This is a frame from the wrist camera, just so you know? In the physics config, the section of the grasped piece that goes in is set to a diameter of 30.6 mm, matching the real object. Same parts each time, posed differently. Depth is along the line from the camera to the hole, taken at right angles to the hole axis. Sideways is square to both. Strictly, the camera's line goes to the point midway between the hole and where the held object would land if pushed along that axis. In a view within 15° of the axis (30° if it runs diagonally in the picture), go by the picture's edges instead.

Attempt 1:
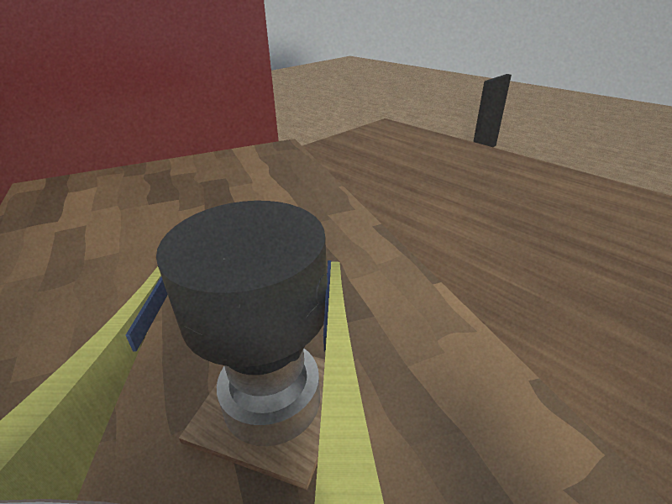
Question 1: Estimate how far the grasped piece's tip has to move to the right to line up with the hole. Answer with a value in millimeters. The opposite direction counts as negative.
0
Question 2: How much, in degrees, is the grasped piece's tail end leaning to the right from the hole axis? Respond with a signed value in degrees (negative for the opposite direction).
0
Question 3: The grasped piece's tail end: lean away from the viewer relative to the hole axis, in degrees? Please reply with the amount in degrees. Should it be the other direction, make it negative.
0

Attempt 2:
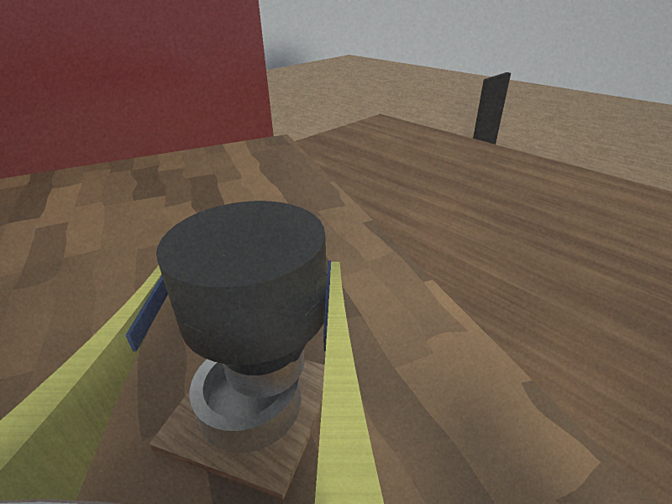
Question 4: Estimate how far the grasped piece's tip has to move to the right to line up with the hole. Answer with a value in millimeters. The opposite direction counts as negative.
-9
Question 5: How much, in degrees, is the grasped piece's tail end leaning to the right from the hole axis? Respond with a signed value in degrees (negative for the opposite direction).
1
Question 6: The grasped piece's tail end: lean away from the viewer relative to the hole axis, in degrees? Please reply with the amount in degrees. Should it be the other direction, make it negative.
2

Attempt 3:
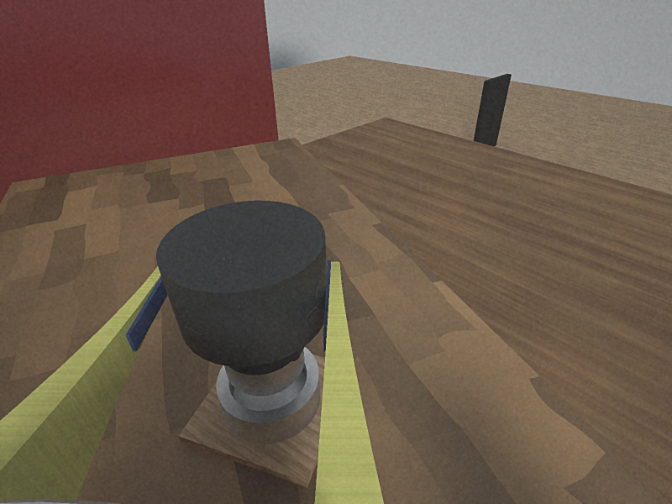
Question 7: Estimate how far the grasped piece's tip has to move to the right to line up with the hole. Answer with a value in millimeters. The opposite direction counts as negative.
0
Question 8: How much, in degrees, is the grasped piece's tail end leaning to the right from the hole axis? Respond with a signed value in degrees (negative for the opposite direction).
0
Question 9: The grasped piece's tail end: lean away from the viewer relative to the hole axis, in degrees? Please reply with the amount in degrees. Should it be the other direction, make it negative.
0

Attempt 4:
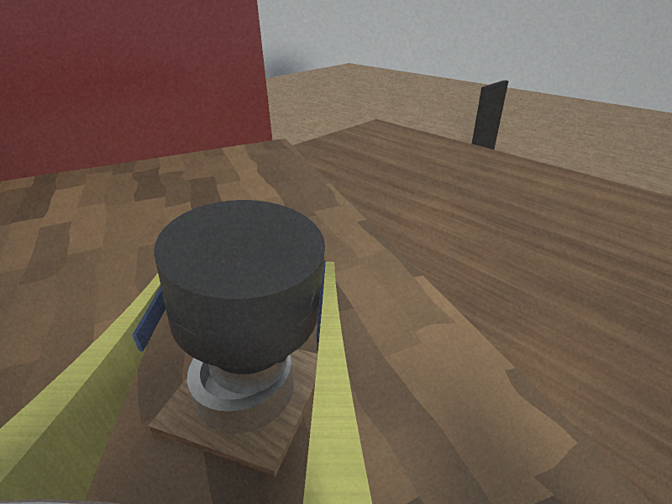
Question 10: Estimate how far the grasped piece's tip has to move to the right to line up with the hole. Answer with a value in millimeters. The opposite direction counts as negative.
-4
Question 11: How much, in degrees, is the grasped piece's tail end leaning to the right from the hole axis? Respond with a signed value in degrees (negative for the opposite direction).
6
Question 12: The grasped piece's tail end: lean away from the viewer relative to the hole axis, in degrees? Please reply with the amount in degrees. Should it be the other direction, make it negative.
-5

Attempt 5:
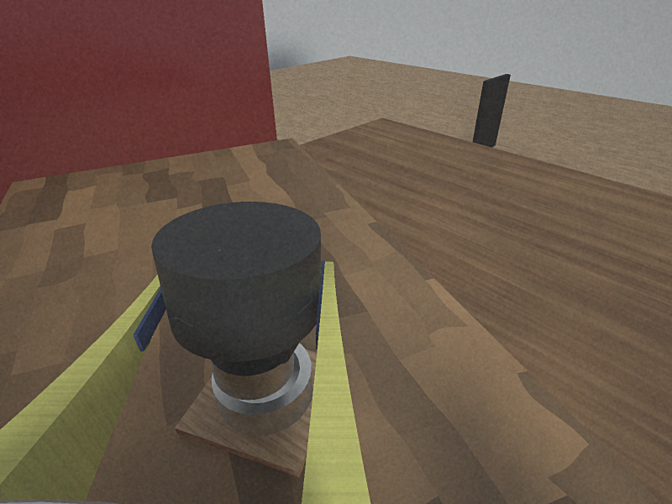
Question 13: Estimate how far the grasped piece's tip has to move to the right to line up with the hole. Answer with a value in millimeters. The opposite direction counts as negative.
3
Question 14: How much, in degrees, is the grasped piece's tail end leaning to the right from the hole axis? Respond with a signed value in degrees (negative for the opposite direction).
4
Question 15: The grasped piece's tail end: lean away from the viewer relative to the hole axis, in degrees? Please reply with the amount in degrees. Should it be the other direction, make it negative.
4

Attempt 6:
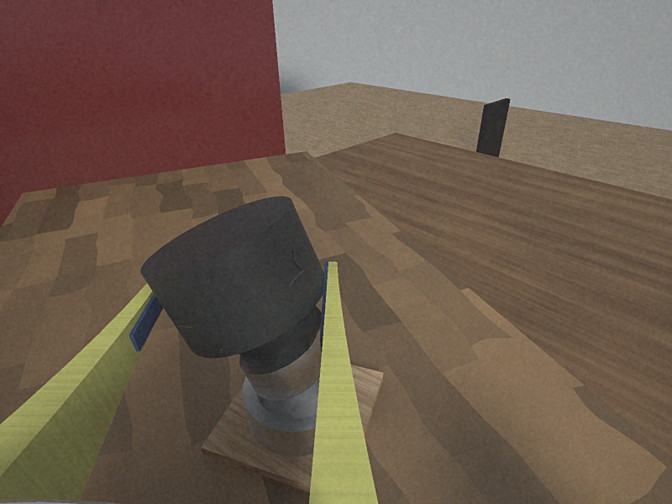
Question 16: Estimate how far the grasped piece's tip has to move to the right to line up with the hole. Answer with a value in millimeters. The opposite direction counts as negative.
1
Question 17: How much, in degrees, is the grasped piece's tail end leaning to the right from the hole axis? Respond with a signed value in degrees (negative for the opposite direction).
-18
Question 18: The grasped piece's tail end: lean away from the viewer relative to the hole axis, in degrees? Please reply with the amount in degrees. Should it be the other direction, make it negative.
11

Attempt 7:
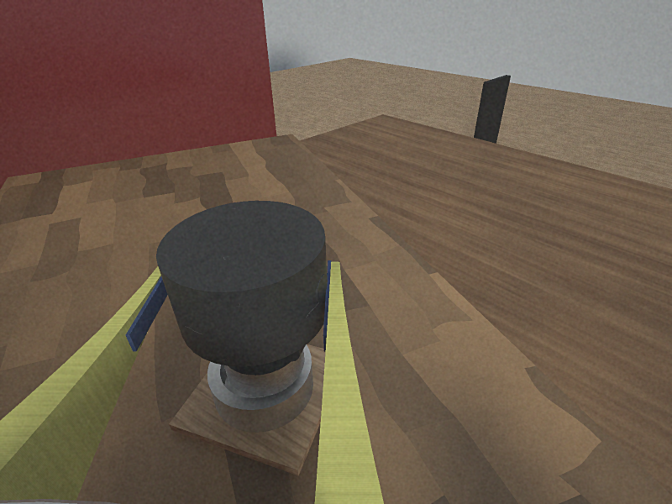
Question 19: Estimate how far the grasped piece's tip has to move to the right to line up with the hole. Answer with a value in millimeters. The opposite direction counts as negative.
-2
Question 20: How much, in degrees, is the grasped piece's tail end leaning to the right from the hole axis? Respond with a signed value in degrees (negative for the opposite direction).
0
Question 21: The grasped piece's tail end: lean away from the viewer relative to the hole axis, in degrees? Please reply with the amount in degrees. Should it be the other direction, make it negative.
0
